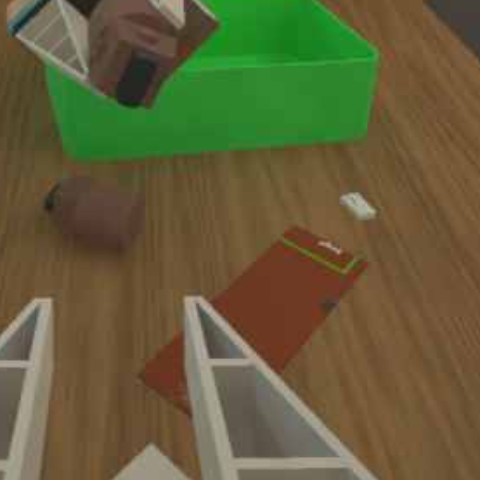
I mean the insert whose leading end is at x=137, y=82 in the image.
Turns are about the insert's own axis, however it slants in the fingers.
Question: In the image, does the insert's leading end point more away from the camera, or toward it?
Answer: Toward
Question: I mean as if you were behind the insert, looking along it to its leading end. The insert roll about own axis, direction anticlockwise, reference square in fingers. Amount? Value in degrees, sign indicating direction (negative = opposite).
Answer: -23
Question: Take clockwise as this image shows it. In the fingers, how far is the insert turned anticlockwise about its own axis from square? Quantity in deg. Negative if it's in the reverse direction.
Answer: 23
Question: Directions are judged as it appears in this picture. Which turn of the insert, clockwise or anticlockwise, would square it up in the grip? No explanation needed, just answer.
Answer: Clockwise
